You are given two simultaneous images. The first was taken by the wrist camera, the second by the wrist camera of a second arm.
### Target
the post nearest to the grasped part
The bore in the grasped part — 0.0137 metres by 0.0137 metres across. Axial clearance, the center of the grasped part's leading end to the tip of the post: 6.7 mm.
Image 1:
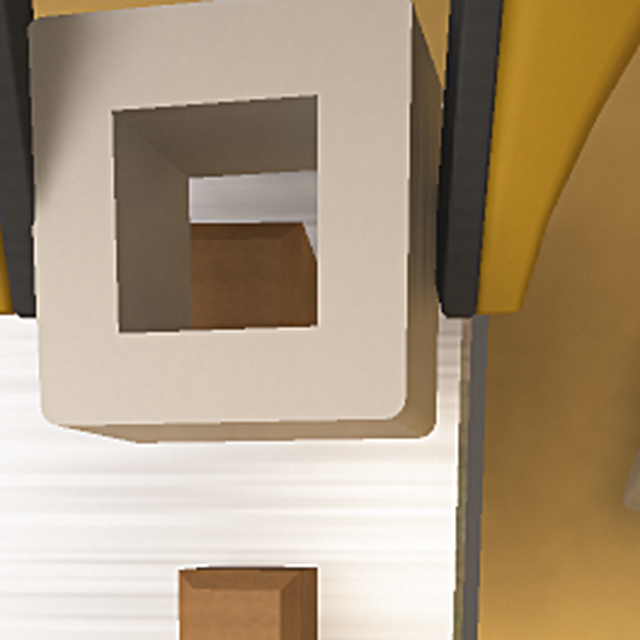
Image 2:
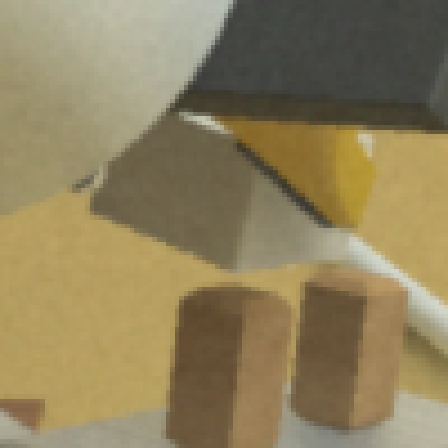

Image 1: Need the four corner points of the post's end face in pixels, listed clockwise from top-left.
(188, 240), (280, 238), (280, 337), (189, 338)

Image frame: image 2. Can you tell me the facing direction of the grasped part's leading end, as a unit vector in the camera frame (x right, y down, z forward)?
[-0.21, 0.94, 0.28]

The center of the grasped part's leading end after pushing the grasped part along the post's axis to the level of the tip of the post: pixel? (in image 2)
(212, 285)

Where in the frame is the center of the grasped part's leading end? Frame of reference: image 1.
(275, 269)

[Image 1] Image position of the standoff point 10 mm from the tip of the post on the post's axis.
(215, 263)

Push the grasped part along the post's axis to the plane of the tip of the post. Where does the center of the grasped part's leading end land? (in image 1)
(284, 286)

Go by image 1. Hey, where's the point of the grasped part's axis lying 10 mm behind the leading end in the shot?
(241, 240)

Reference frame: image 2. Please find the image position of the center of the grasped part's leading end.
(218, 235)

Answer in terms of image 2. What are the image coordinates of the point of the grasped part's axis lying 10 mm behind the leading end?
(234, 162)

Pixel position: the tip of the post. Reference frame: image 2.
(238, 291)

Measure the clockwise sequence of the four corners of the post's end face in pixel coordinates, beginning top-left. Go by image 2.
(197, 288), (232, 283), (278, 294), (243, 299)

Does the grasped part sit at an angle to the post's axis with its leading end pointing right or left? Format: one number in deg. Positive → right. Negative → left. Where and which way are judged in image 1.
8

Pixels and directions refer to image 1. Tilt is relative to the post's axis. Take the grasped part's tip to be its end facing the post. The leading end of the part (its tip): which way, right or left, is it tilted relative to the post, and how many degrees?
Right, 8°

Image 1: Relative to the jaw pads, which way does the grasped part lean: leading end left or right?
right

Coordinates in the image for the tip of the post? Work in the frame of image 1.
(234, 289)

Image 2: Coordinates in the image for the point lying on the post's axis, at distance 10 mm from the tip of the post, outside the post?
(246, 216)
